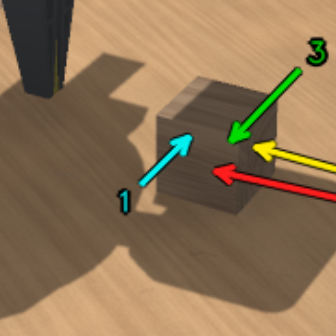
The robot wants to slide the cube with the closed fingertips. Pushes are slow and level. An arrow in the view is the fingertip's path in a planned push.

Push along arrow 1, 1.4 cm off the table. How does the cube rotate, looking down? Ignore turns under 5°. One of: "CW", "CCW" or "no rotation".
CW
